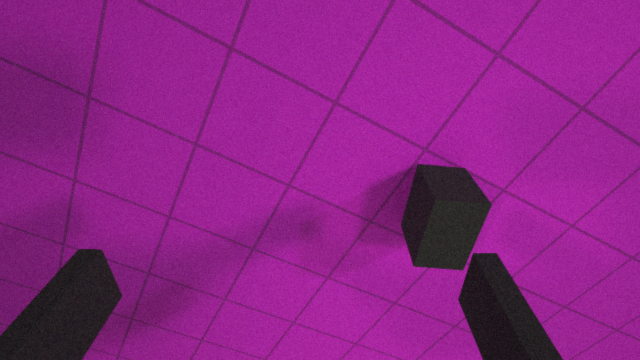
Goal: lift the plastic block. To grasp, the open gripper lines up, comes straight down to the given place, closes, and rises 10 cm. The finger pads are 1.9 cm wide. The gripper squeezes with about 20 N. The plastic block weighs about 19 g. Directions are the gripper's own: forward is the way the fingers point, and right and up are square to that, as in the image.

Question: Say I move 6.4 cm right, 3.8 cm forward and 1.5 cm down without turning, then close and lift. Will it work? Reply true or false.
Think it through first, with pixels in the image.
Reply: Open fingertips: [329, 231] and [580, 233]
Their height above the table: 2.3 cm
Way in: clear.
The fingers overlap it by 0.5 cm from their tips.
Width at the pads: 2.1 cm
Once gripped, the pads press on it head-on.
Weight: about 19 g
Center of mass: [440, 216], 0.2 cm horizontally from the middle of where it's gripped
The pads can hold that.
Answer: true

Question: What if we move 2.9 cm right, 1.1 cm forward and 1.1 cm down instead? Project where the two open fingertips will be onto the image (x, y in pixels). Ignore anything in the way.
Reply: [227, 271] and [533, 274]

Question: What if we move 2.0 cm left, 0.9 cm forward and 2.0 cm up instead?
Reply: [40, 199] and [399, 202]

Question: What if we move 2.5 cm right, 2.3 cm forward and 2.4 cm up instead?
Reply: [207, 166] and [535, 168]

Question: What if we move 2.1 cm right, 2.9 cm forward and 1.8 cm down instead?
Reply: [219, 252] and [481, 255]

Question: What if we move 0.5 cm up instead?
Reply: [108, 261] and [468, 265]

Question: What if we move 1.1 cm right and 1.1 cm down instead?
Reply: [161, 298] and [493, 302]

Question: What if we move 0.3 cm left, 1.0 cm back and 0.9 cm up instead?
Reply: [68, 275] and [472, 280]
